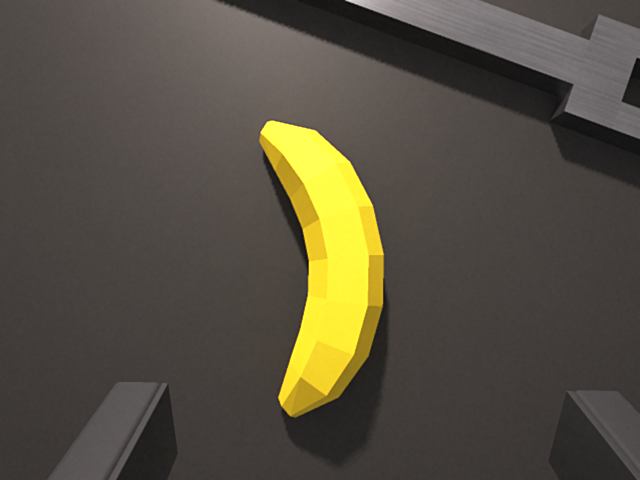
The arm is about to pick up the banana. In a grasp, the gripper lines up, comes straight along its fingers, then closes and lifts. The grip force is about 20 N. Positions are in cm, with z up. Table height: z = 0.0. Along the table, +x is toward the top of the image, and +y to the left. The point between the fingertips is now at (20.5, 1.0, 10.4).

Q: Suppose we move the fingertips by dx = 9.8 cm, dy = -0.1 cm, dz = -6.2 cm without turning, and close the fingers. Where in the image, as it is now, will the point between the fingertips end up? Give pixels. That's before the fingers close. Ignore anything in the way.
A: (350, 117)

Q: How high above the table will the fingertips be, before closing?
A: 4.2 cm

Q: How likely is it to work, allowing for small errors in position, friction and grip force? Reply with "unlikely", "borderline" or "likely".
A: unlikely
